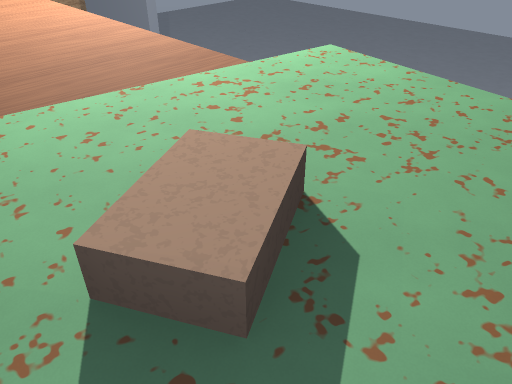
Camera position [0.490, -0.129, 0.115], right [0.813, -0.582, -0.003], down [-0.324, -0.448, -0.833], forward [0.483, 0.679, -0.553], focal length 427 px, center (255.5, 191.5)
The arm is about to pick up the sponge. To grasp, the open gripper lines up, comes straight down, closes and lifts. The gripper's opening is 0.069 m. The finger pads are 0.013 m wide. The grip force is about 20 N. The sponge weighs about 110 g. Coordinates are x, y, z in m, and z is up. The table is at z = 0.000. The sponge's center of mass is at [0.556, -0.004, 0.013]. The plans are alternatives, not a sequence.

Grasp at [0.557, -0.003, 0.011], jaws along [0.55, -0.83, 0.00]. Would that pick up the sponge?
Yes.

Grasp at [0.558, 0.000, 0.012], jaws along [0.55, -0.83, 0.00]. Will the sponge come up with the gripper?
Yes.

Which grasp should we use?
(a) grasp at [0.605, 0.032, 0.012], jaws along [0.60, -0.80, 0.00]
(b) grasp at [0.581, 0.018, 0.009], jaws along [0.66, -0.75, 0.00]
(b)

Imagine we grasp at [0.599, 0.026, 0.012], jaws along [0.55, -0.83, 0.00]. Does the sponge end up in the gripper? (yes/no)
no

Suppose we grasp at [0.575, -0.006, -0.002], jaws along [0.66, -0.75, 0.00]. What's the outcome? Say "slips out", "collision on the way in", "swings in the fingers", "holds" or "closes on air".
collision on the way in

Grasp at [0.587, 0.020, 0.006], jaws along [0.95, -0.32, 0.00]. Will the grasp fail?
Yes

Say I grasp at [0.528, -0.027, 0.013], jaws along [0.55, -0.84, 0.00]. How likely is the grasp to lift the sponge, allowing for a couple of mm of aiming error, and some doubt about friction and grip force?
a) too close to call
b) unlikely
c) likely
c
